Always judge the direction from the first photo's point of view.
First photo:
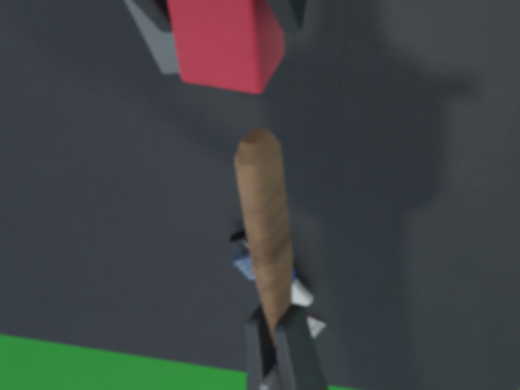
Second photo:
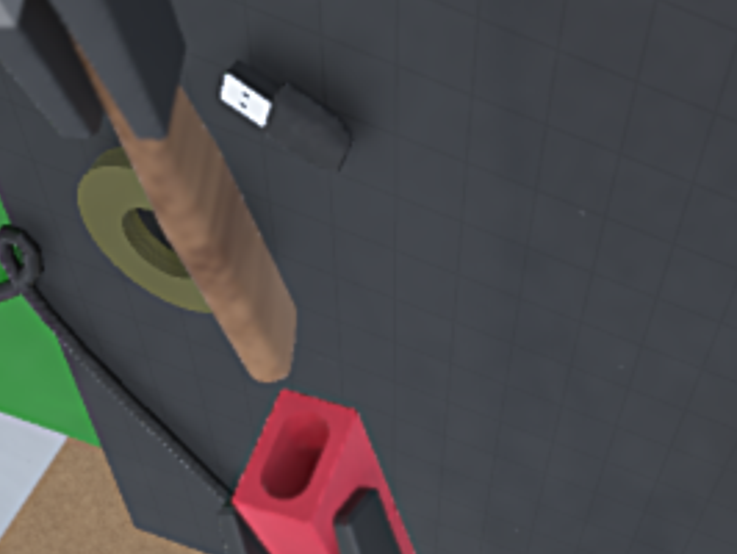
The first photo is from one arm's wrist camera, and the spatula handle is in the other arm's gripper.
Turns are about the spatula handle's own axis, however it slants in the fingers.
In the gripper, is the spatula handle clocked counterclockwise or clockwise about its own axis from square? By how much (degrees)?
0.0°
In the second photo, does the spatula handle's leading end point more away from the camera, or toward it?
Away
